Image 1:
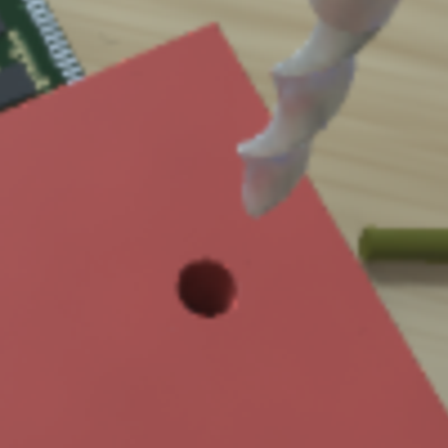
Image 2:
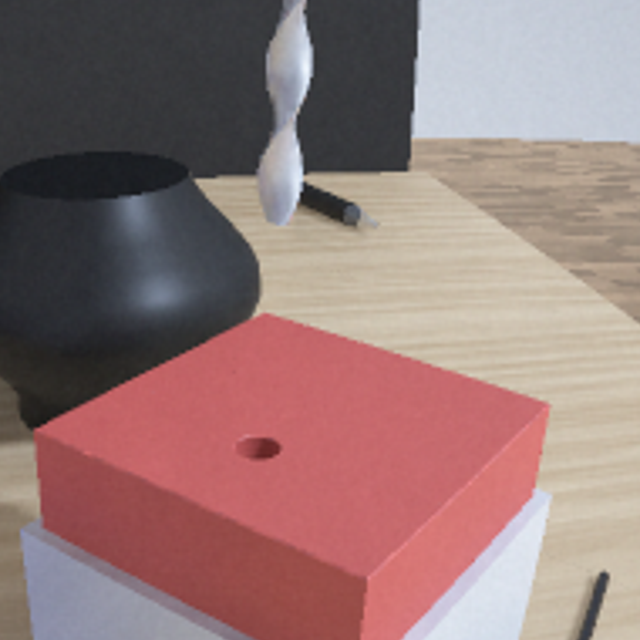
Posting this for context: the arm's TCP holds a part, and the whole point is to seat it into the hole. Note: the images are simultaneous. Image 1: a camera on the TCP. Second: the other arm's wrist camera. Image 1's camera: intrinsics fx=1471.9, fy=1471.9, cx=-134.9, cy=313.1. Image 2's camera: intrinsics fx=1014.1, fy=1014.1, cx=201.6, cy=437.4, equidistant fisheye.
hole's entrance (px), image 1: (207, 288)
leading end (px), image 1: (257, 186)
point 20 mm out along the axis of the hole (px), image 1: (244, 234)
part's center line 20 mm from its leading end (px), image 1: (297, 104)
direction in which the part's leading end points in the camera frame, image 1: [0.07, 0.29, 0.96]
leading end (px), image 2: (276, 220)
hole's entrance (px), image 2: (257, 447)
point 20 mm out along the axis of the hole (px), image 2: (261, 337)
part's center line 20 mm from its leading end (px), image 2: (286, 91)
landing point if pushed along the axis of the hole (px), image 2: (268, 439)
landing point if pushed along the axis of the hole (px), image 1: (184, 300)
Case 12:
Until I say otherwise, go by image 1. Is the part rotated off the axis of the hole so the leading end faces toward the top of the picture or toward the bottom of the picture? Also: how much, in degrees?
1° up
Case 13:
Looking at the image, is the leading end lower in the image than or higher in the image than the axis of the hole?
lower
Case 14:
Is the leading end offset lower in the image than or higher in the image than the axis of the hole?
lower
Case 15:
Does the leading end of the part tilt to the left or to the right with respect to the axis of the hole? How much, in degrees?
4° right
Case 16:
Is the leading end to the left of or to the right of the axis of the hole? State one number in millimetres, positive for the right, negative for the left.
-3.0
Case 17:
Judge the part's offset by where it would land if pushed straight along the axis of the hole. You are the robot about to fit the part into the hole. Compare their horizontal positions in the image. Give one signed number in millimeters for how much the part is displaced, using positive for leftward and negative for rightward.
+3.0 mm
